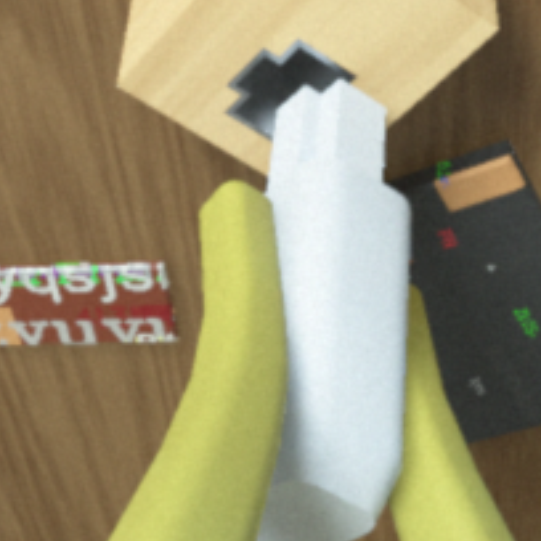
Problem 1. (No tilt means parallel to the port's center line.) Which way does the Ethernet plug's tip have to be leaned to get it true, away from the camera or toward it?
Away
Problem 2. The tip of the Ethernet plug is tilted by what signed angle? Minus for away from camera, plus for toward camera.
+3.8°
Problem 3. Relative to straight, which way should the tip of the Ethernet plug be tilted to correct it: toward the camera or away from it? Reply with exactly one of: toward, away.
away
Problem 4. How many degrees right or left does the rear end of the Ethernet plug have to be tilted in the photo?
2.4° right.
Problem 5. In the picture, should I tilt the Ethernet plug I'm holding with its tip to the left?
Yes
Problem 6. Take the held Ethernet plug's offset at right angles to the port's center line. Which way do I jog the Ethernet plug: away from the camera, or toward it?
toward
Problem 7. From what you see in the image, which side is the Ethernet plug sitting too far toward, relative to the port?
The right
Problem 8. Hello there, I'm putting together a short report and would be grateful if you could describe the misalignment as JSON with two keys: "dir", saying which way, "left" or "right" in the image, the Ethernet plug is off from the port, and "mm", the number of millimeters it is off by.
{"dir": "right", "mm": 5}
